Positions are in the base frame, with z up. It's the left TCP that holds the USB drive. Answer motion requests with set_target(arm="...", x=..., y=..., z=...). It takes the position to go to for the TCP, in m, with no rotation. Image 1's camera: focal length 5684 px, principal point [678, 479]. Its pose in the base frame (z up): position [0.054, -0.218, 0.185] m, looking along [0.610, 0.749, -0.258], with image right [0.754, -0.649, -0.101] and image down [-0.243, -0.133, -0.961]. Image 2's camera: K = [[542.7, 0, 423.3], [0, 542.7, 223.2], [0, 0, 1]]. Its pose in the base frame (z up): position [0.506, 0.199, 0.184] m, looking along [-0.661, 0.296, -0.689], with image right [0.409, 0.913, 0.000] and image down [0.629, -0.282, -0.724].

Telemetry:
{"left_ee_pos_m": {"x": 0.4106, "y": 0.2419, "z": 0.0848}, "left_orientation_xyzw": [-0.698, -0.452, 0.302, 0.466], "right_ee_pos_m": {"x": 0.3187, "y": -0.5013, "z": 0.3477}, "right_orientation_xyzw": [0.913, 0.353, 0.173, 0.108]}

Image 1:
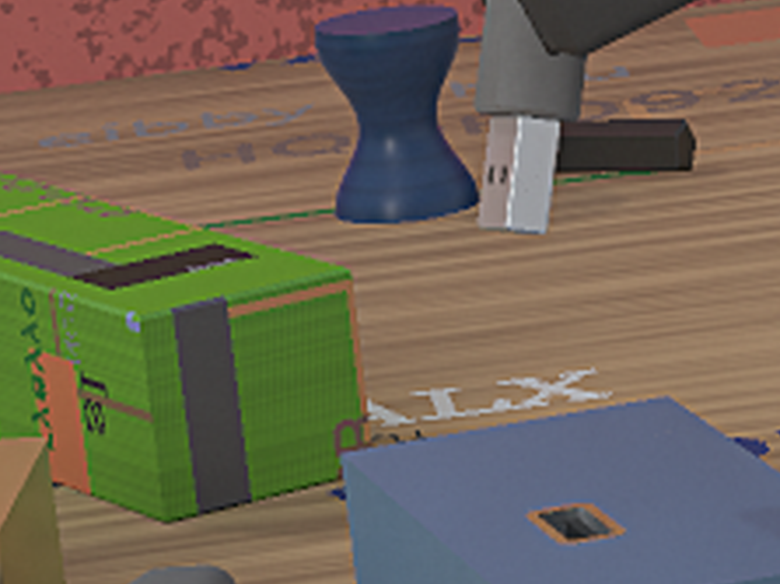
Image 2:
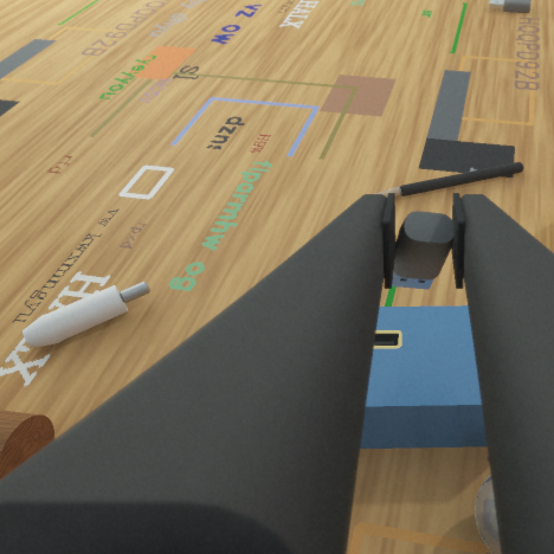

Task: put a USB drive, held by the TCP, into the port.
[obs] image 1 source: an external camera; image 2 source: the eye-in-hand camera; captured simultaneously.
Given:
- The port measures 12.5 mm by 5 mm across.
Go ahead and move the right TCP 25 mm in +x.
set_target(arm="right", x=0.3437, y=-0.5013, z=0.3477)
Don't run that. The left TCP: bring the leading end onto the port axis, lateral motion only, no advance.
set_target(arm="left", x=0.4069, y=0.2319, z=0.0848)
